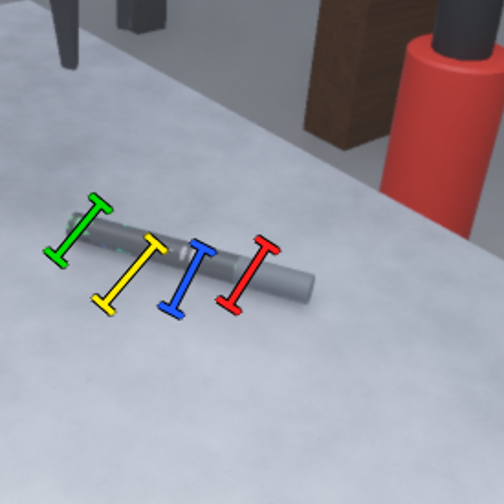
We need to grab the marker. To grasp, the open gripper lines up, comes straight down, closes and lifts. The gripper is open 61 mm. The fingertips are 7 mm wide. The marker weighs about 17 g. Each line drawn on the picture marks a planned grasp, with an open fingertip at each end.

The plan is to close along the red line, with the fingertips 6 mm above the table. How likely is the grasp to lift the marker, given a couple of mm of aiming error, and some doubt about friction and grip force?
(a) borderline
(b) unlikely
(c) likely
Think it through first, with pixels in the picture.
Open fingertips: [228, 305] and [267, 245]
Way in: clear.
The fingers overlap it by 10 mm from their tips.
Width at the pads: 16 mm
Once gripped, the pads press on it head-on.
Weight: about 17 g
Center of mass: [186, 255], 36 mm horizontally from the middle of where it's gripped
The pads can hold that.
Answer: c
